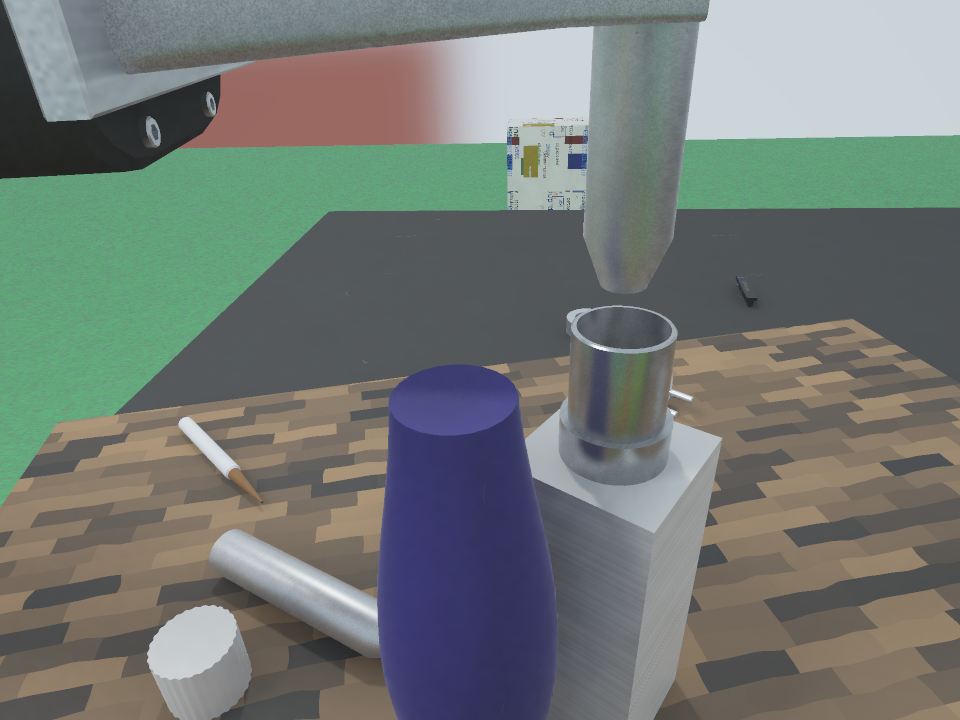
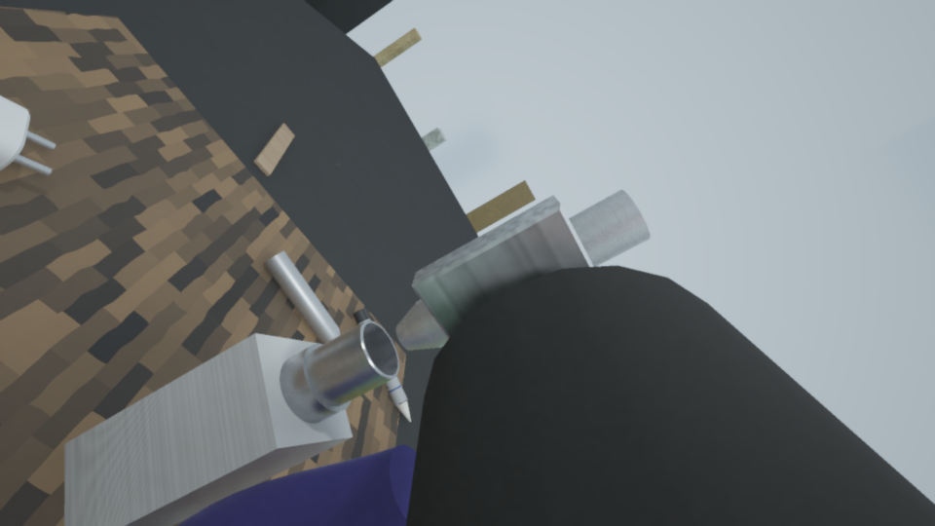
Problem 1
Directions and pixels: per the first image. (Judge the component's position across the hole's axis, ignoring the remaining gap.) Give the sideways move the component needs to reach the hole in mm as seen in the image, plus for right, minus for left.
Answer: +1 mm
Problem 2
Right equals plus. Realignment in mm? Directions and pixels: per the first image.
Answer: 1 mm
